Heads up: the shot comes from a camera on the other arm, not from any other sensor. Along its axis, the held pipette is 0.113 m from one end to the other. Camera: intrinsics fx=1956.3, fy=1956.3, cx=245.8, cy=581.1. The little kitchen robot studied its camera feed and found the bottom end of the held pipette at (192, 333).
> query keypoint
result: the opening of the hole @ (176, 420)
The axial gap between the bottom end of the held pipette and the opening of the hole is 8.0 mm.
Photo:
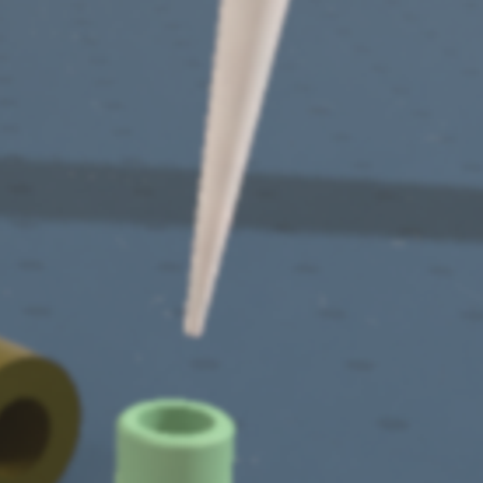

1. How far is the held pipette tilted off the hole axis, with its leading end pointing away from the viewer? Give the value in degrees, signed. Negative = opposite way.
-7
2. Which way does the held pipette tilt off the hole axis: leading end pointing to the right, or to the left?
left
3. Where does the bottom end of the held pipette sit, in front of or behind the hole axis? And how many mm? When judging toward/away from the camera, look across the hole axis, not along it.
0.3 mm in front
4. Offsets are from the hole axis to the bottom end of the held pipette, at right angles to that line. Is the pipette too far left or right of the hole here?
right
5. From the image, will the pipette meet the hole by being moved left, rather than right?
Yes
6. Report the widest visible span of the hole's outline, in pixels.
80
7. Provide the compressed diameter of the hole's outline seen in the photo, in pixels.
30
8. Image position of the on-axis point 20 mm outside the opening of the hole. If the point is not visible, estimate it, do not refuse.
(186, 189)
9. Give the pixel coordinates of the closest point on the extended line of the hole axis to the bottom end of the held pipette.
(180, 331)
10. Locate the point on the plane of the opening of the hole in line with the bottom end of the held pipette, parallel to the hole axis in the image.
(187, 422)
